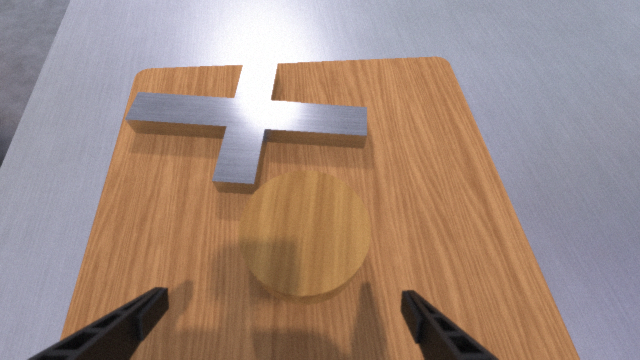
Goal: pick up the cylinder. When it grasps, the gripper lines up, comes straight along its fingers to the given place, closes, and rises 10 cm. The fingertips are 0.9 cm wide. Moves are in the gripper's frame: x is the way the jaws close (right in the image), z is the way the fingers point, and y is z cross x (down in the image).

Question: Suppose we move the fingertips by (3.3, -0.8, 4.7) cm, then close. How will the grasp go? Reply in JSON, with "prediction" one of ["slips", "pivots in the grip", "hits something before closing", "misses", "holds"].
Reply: {"prediction": "hits something before closing"}

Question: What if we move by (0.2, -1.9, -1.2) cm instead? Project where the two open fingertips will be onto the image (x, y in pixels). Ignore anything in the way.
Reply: (154, 264) and (418, 268)

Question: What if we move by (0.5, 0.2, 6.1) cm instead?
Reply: (225, 242) and (379, 245)
